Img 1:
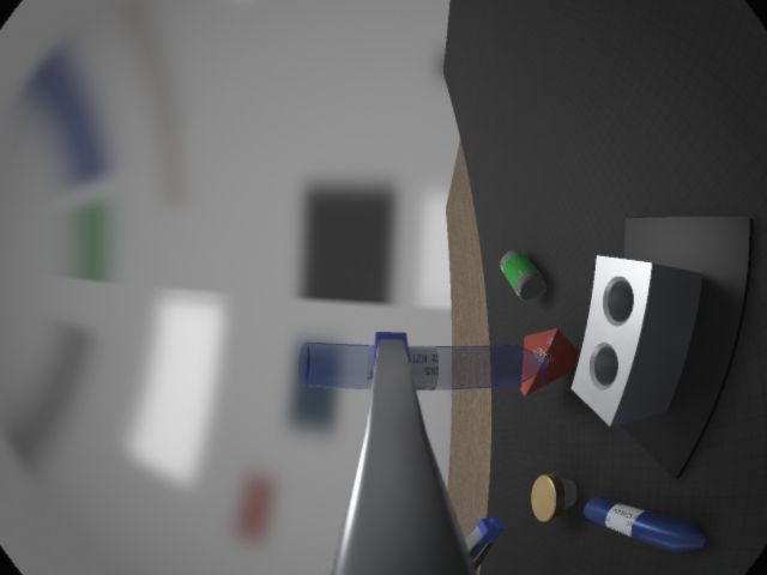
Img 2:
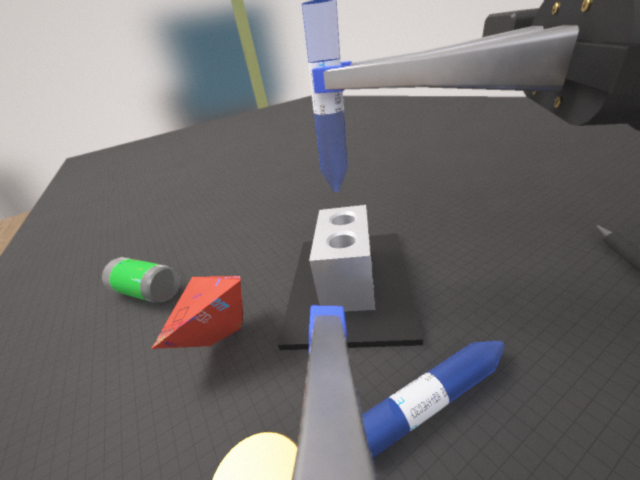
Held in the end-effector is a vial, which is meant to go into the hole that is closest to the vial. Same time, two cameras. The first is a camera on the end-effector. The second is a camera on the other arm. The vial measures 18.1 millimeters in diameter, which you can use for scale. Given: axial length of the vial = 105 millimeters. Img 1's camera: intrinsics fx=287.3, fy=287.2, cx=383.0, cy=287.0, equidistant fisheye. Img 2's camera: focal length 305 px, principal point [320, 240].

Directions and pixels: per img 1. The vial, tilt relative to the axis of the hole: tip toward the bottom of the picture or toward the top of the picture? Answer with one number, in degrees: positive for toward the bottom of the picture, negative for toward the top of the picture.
-2.5
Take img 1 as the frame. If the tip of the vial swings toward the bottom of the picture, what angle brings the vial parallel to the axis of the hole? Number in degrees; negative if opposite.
2.5
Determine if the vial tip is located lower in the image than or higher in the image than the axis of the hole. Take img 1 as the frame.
Higher
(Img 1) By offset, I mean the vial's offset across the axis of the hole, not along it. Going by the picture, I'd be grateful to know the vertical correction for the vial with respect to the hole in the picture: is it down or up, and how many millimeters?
Down, 3.1 mm
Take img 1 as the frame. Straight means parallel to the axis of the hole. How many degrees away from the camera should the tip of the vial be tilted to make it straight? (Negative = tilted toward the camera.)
-2.3°
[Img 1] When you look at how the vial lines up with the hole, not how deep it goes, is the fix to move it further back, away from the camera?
Yes
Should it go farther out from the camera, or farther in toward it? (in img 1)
Farther out from the camera, 2.3 mm.
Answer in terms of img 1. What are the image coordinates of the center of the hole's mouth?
[603, 366]
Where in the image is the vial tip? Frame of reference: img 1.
[546, 362]
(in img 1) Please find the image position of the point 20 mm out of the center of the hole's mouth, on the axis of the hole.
[573, 368]
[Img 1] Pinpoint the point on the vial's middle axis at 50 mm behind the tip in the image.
[440, 368]
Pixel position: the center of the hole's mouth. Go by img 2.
[341, 239]
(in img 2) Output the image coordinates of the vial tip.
[336, 190]
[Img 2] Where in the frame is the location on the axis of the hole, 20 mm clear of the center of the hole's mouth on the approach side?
[338, 216]
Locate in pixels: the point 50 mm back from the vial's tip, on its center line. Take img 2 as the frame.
[329, 115]
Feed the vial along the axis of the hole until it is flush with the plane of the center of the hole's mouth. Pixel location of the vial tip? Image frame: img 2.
[343, 236]
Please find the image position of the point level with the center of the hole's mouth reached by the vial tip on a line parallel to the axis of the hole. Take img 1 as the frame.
[605, 359]
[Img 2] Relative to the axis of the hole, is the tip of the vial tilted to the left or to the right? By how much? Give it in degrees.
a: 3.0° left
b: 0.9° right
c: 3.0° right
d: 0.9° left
a
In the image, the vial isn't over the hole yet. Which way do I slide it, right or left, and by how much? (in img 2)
Left, 1.2 mm
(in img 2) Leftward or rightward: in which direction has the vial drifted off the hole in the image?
Rightward
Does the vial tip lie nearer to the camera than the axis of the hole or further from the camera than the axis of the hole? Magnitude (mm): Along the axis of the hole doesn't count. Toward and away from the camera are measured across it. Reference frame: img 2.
Further, 3.7 mm
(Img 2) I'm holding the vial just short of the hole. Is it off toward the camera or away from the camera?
It's off away from the camera.
